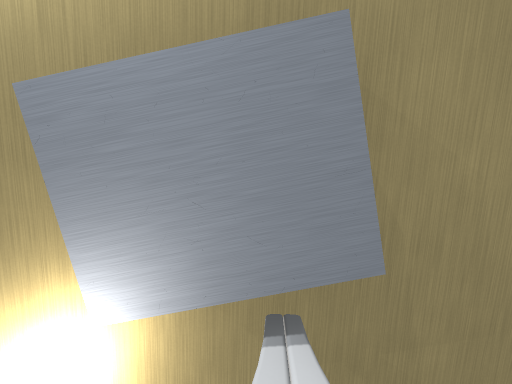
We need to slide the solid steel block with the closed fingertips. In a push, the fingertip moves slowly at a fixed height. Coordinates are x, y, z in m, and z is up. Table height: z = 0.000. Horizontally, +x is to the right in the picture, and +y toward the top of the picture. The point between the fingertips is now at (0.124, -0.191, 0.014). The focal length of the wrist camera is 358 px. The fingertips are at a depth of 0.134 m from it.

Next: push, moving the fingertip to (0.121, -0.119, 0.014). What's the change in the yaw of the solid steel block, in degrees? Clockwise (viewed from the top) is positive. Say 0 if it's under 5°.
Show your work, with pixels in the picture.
The push goes from (282, 319) to (276, 123).
In the picture, it goes mostly up.
The center of mass is at (219, 169). Projected to the push's height, it's at (222, 164).
The push's line passes right of the center of mass.
Pushing up, right of the center of mass, turns it counterclockwise.
Answer: -28

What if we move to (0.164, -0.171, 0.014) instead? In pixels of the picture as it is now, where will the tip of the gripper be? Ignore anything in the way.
(394, 269)

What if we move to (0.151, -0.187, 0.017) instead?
(356, 314)

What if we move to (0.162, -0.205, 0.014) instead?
(382, 353)

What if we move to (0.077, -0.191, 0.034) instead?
(138, 354)

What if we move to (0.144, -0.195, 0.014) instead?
(335, 328)
